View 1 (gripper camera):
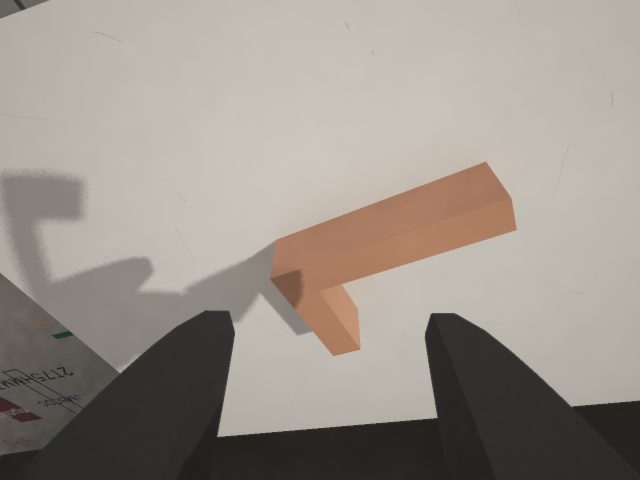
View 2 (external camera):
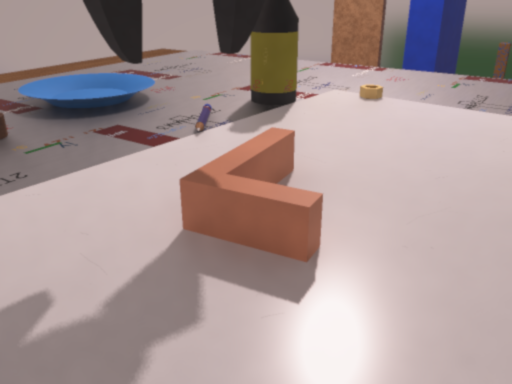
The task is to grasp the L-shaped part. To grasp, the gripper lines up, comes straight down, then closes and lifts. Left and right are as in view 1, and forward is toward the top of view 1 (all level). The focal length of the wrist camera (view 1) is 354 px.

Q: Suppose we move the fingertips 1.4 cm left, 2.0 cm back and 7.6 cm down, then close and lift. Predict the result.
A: A finger hits the L-shaped part on the way in.
